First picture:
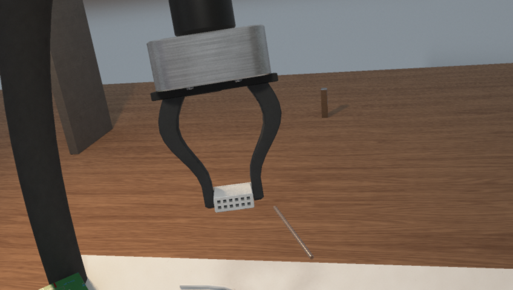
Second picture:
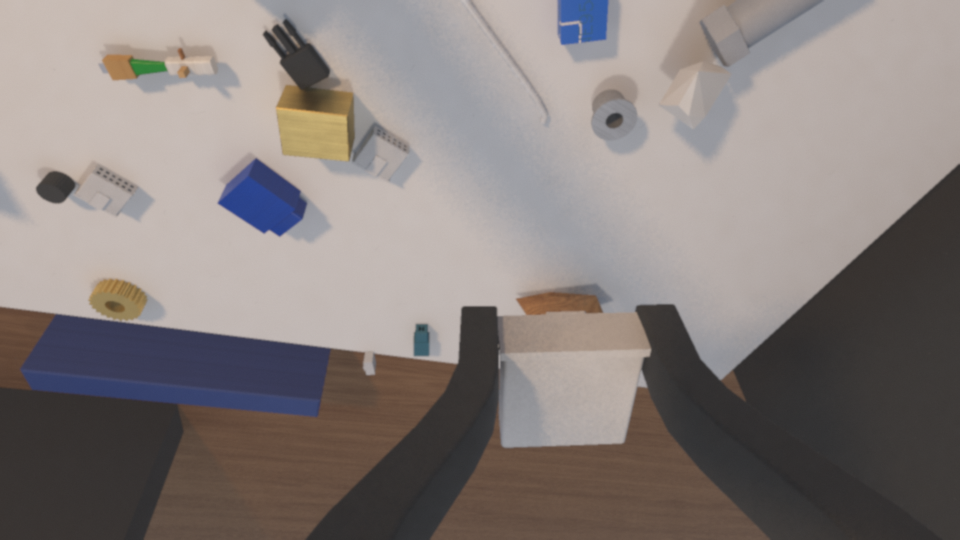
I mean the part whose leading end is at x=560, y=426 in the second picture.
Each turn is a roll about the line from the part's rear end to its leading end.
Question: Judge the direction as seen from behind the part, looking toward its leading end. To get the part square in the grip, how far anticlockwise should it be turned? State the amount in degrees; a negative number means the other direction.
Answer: -2
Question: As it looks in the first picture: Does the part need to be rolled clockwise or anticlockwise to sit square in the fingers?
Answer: anticlockwise
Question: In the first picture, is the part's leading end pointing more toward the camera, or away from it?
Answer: toward
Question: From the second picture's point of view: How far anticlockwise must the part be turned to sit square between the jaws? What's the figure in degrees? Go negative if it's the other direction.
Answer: -2
